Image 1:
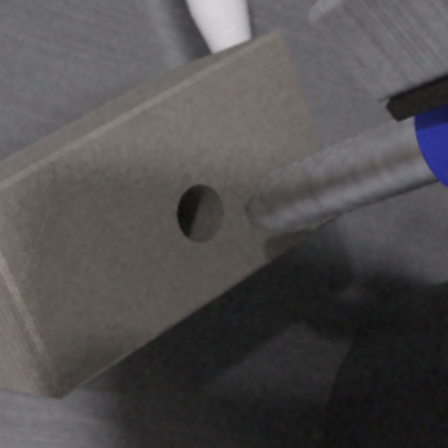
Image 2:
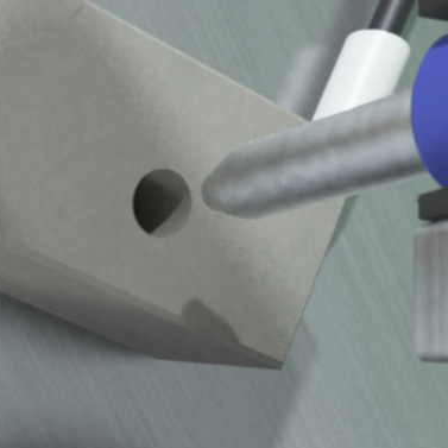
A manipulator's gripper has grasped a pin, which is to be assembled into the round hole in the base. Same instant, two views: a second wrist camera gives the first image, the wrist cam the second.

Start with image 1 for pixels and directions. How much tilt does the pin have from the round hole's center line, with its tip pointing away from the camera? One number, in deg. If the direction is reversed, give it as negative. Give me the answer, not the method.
-2

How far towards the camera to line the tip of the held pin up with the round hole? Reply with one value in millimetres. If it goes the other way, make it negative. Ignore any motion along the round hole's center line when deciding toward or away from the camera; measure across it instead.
-0.7

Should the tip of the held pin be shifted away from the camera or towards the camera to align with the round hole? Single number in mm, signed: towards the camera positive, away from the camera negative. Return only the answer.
-0.7
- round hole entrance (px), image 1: [200, 213]
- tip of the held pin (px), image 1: [256, 212]
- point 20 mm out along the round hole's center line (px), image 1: [366, 190]
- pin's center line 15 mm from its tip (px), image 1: [399, 156]
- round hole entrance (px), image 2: [162, 203]
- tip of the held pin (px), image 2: [214, 192]
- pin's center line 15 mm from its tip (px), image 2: [388, 141]
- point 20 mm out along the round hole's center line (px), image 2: [332, 174]
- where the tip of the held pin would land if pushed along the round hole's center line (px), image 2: [153, 203]
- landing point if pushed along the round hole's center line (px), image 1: [195, 220]

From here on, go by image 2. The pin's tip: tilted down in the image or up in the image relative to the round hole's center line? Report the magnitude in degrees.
down, 5 deg

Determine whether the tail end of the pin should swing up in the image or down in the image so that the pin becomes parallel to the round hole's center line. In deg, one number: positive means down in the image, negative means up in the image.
+5
